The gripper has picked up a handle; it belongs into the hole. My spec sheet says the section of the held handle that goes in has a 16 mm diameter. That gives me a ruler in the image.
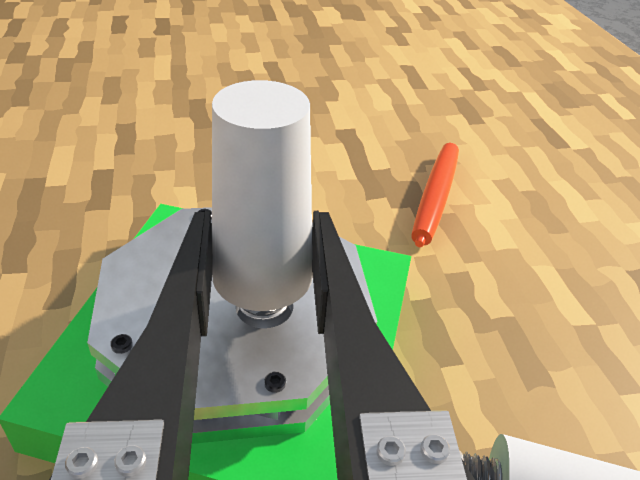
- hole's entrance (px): (264, 306)
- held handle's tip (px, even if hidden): (263, 300)
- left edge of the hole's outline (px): (235, 306)
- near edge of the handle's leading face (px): (263, 319)
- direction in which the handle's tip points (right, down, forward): [-0.06, 0.75, 0.66]
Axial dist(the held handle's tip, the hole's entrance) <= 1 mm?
no
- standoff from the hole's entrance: 3.1 mm
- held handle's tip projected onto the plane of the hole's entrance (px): (263, 307)
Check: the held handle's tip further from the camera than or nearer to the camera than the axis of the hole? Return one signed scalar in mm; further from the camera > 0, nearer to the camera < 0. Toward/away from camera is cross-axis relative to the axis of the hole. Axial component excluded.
-0.6
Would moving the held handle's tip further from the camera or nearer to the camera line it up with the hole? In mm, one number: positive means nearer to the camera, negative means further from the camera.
-0.6
